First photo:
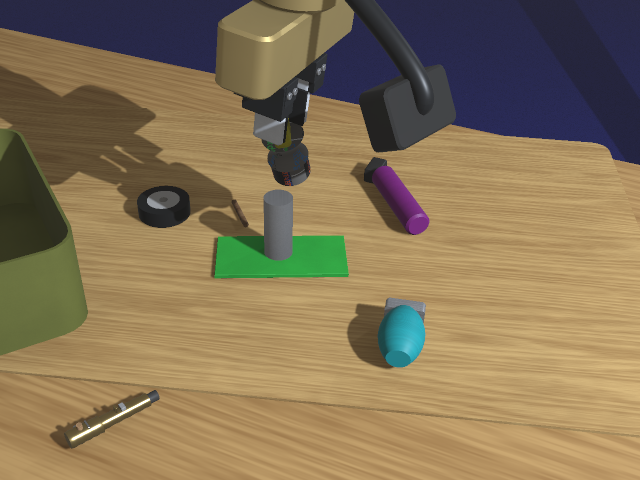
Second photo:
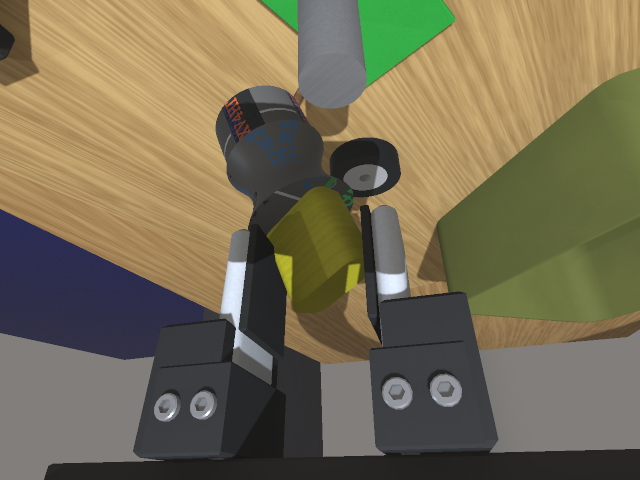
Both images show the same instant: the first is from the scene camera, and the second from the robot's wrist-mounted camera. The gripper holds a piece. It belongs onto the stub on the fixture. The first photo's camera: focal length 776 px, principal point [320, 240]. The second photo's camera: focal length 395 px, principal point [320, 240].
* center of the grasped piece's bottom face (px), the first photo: [291, 171]
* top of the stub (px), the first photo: [278, 197]
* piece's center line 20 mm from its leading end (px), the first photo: [287, 155]
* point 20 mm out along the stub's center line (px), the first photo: [278, 175]
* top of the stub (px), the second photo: [332, 82]
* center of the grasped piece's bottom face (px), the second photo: [259, 124]
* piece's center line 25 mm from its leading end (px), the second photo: [282, 174]
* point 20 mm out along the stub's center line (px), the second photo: [335, 128]
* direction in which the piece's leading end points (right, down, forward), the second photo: [-0.37, -0.78, 0.50]
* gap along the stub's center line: 8.4 mm
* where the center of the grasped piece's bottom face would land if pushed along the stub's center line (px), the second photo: [260, 106]
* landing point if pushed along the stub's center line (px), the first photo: [291, 180]
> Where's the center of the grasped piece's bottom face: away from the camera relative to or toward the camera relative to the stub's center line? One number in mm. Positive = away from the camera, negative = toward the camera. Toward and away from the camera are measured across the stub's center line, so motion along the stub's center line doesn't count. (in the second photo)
11.0
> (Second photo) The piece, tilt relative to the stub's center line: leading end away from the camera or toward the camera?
away
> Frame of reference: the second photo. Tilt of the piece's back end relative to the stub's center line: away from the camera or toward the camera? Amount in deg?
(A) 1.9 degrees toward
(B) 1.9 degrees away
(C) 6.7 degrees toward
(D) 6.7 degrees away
C
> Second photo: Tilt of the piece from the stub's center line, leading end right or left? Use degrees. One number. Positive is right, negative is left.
-19.9
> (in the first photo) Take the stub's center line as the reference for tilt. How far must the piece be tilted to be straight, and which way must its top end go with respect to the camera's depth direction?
18.5 degrees, top end away from the camera
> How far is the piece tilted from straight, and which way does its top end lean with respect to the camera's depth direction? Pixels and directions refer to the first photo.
18.5 degrees, top end toward the camera
